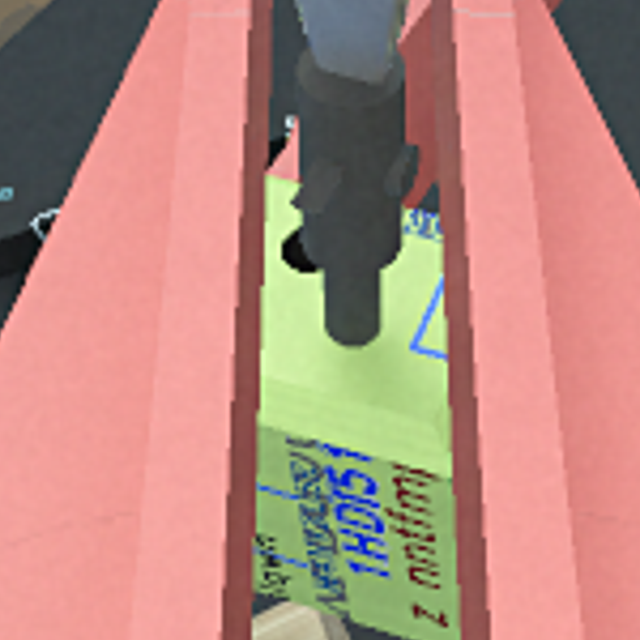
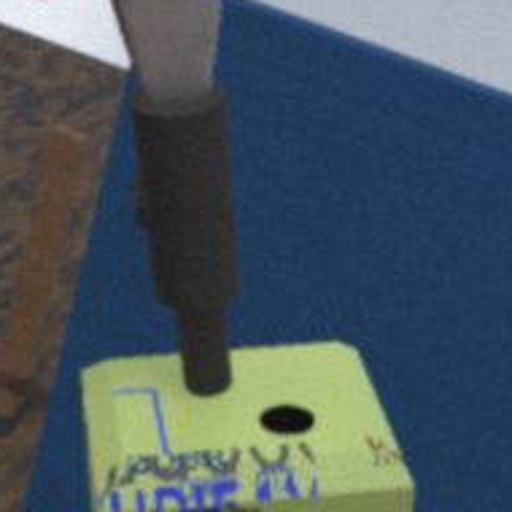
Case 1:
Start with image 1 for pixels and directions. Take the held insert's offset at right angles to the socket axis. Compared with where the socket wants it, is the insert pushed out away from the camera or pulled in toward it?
Pulled in
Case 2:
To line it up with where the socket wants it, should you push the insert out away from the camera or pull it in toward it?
Push out
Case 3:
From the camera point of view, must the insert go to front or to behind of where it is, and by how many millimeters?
To behind, 7.6 mm
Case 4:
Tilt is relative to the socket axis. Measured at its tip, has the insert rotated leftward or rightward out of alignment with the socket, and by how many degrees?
Leftward, 5°
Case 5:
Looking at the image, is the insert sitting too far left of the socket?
No
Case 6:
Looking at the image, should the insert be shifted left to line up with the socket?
Yes
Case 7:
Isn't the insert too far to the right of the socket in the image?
Yes
